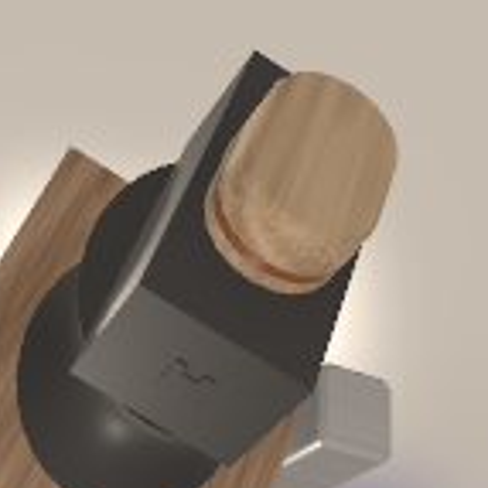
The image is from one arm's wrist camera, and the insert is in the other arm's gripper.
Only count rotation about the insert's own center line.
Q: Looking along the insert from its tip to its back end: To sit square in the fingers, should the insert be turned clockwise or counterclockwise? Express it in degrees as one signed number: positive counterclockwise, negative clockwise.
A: 19

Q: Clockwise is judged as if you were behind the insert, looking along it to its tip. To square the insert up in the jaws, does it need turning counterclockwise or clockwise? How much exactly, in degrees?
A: clockwise, 19°

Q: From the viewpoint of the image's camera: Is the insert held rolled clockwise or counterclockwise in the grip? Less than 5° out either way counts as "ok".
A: clockwise
